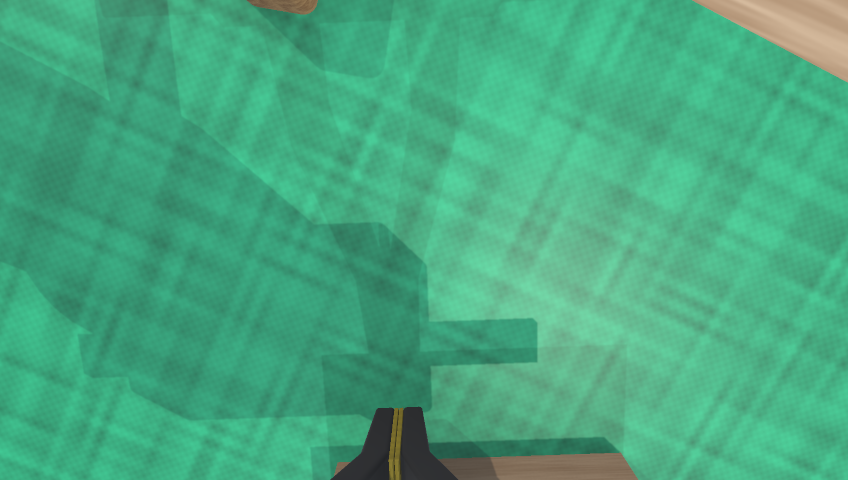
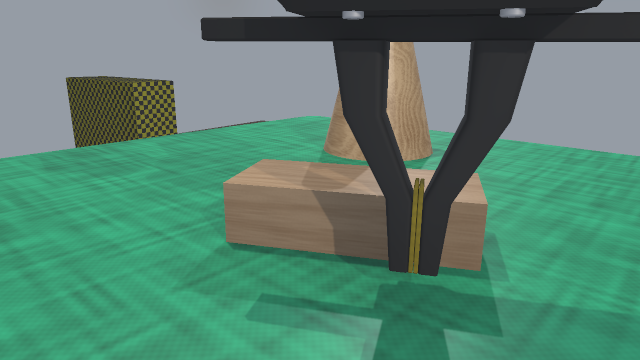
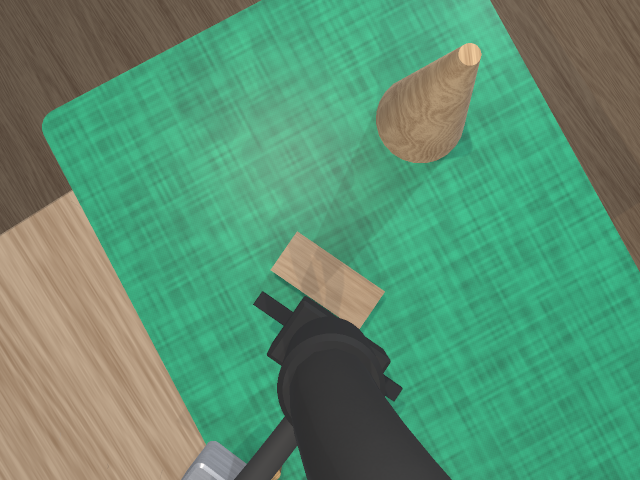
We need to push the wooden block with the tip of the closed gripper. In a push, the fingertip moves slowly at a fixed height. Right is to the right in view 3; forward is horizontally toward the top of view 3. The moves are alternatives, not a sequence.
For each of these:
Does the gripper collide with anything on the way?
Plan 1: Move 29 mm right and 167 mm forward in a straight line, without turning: Yes
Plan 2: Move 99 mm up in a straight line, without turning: No
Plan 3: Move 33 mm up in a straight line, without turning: No
